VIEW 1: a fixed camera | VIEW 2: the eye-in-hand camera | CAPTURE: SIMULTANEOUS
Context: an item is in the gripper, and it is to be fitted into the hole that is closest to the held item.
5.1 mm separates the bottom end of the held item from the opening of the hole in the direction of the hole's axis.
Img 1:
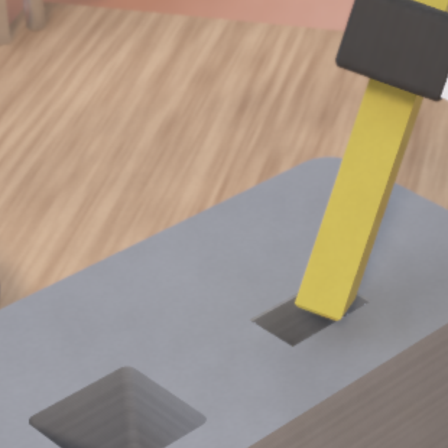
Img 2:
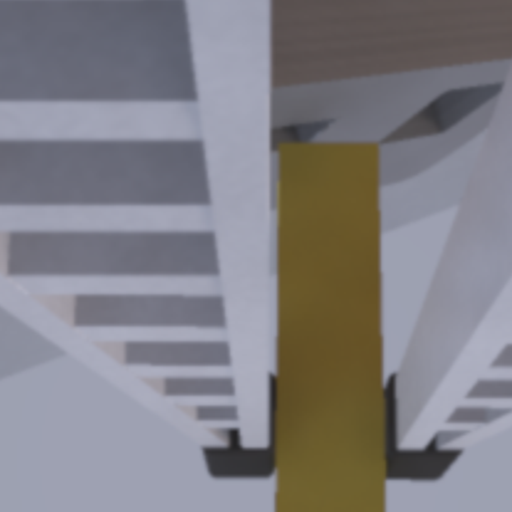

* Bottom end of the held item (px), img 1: (325, 303)
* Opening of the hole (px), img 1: (311, 310)
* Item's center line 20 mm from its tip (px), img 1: (368, 174)
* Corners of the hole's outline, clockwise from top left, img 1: (251, 319), (328, 277), (369, 300), (292, 345)
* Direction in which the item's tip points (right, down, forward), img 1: [-0.33, 0.92, 0.21]
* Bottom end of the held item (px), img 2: (327, 153)
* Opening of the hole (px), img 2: (280, 140)
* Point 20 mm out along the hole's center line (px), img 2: (330, 268)
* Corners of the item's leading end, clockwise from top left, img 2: (281, 141), (374, 141), (370, 164), (281, 164)
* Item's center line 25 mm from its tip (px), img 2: (327, 318)
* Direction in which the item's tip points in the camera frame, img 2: [0.02, -0.97, 0.23]
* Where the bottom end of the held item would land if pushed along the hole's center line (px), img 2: (313, 119)
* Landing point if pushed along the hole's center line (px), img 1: (324, 332)
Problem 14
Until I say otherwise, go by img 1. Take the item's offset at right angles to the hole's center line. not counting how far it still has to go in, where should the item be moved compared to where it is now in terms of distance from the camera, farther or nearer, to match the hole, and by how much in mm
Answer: farther, 5.6 mm
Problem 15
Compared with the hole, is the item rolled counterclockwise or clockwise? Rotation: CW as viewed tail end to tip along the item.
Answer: Counterclockwise
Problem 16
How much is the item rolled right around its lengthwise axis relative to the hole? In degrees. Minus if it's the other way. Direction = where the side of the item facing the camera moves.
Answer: 32
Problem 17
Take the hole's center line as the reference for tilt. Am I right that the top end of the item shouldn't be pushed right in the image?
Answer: Yes
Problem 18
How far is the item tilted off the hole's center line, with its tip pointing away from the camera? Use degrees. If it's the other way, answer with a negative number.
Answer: -19
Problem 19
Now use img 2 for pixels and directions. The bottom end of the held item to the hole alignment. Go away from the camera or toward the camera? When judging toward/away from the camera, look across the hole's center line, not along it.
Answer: Away
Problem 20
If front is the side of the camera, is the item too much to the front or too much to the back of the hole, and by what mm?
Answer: Too much to the front, 2.2 mm.
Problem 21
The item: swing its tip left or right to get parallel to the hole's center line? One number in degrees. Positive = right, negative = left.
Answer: -19
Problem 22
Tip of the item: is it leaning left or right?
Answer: Right.
